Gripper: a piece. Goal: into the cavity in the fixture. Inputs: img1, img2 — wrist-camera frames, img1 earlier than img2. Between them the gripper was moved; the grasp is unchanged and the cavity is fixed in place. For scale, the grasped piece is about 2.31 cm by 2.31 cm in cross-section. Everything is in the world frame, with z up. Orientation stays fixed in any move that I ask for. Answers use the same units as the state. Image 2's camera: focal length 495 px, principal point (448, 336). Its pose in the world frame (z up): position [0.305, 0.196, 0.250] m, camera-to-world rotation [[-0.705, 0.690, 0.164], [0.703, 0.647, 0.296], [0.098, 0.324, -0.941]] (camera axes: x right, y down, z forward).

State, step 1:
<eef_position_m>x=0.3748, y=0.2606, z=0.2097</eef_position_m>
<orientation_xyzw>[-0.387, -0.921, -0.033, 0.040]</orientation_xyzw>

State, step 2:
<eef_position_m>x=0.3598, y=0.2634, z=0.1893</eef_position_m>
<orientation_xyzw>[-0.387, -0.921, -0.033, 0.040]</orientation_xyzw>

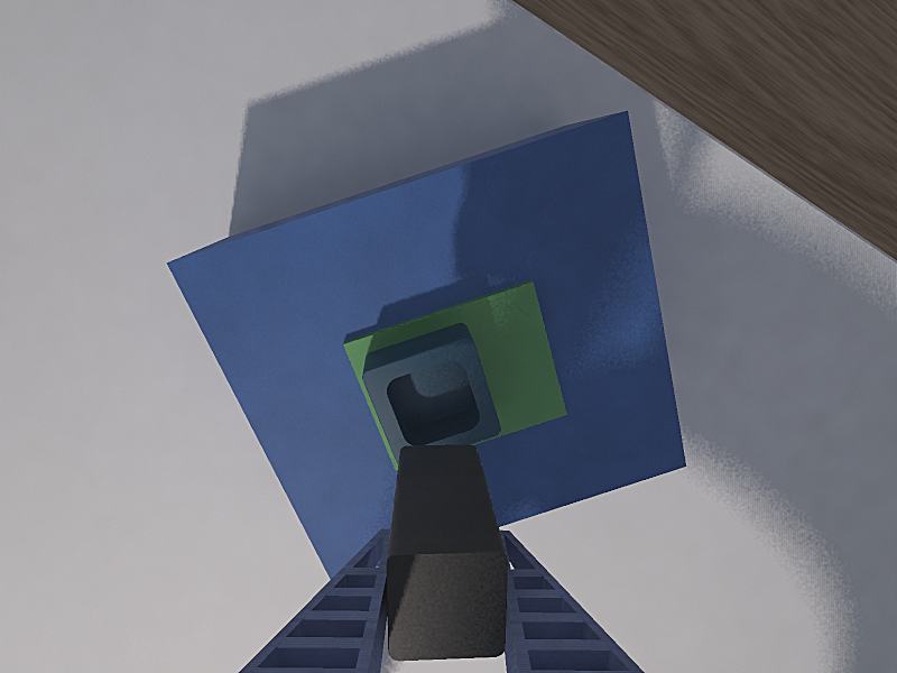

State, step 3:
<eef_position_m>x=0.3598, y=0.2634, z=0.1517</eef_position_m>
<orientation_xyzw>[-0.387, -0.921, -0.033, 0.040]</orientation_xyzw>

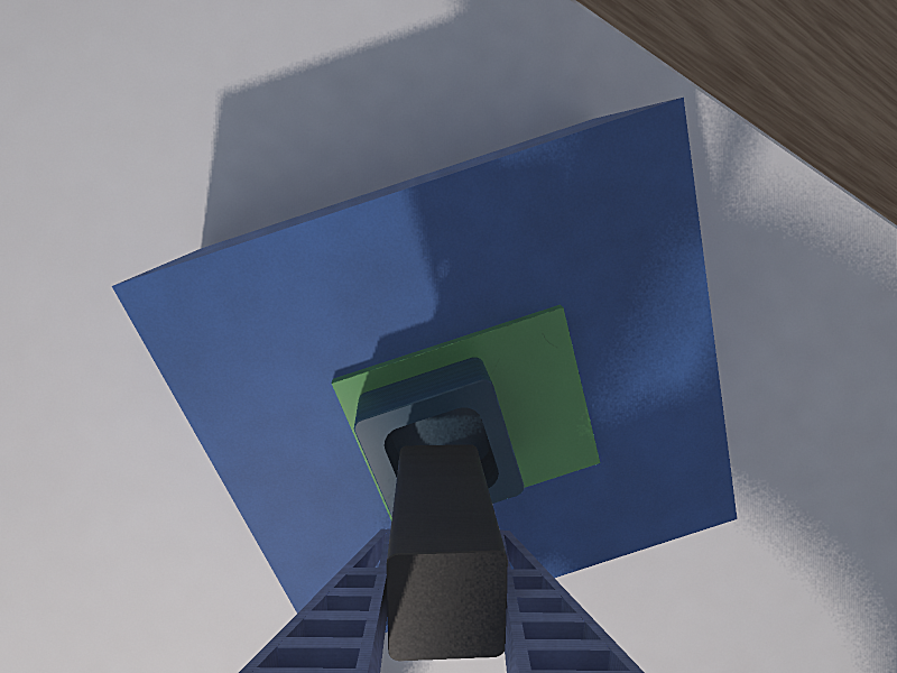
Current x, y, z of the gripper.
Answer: x=0.3598, y=0.2634, z=0.1517

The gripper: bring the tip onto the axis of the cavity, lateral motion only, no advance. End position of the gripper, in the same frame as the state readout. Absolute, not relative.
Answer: x=0.3563, y=0.2624, z=0.1517

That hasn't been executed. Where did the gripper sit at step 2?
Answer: x=0.3598, y=0.2634, z=0.1893

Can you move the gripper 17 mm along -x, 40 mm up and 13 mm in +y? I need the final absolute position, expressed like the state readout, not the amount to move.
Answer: x=0.3428, y=0.2764, z=0.1917

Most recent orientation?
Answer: [-0.387, -0.921, -0.033, 0.040]
